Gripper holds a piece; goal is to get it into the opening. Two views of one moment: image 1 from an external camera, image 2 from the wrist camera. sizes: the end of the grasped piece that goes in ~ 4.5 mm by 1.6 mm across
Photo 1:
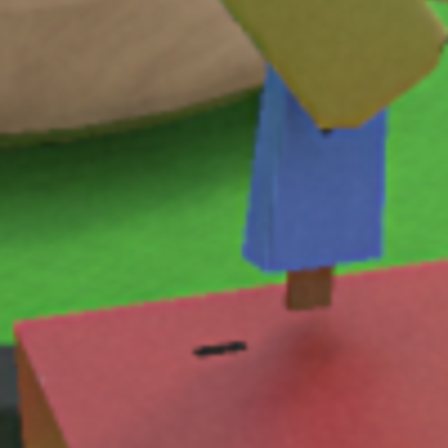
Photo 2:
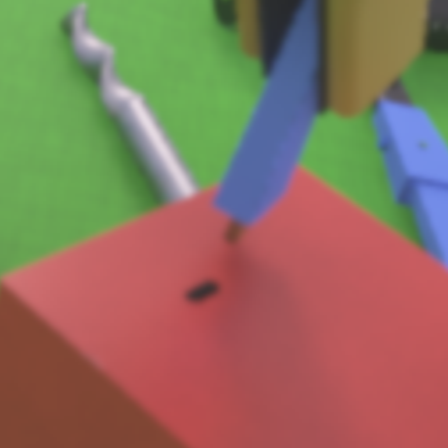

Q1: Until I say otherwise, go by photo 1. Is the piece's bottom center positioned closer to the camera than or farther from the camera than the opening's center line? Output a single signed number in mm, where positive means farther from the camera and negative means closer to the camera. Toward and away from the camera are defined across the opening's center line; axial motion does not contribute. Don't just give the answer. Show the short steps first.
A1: Photo 1: bottom at (307, 306), opening at (220, 349)
Photo 2: bottom at (234, 235), opening at (202, 291)
Let g be the gap along the axis, d the offset away from photo 1's camera, and s the offset to the right in photo 1
s ≈ 7.8 mm
In photo 1 it looks 3.3 mm out along the axis: 0.91 g + 0.42 d - 0.01 s = 3.3
In photo 2 it looks 1.1 mm across the axis (right is positive): -0.75 d + 0.66 s = 1.1
Solving: g = 1.2 mm, d = 5.4 mm
Final answer: 5.4
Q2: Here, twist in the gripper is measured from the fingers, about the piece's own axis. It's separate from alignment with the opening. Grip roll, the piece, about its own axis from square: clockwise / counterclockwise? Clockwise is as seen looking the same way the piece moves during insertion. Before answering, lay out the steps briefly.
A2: Across its bottom, its midline runs from (285, 309) to (329, 303)
Square in the fingers, that would run from (283, 307) to (332, 305)
So it's rolled about 15° counterclockwise
Final answer: Counterclockwise
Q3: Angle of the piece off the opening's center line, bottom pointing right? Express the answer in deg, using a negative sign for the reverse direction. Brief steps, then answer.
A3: Bottom at (307, 306)
10 mm back along its center line: (316, 200)
If it were straight, that would be at (303, 202)
The difference has a component of 13.7 px right
At about 11.56 px/mm, that's 13.7 / 11.56 = 1.2 mm
Its top leans asin(1.2 / 10) = 7° that way, so its bottom points left
Final answer: -7
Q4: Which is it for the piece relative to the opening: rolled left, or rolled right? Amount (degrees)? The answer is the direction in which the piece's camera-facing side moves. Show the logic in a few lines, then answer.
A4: Across its bottom, its midline runs from (285, 309) to (329, 303)
Matched to the opening, that would run from (283, 307) to (332, 305)
So it's rolled about 15° right
Final answer: Right, 15°
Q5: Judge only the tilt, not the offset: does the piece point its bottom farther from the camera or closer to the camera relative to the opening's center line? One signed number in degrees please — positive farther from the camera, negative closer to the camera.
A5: -3
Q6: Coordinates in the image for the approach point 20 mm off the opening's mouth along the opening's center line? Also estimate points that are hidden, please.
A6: (207, 135)
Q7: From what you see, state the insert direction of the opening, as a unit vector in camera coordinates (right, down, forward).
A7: [0.05, 0.91, 0.42]
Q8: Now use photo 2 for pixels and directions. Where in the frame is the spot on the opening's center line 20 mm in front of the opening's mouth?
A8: (264, 125)
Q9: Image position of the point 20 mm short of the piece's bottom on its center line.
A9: (303, 73)
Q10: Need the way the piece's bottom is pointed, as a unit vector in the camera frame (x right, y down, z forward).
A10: [-0.39, 0.89, 0.26]
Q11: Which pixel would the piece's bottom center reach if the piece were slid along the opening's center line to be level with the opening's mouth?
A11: (230, 244)
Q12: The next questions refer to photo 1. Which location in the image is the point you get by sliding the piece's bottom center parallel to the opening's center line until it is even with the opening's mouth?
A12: (308, 318)
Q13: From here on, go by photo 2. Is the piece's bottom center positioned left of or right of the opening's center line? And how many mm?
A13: Right, 1.0 mm
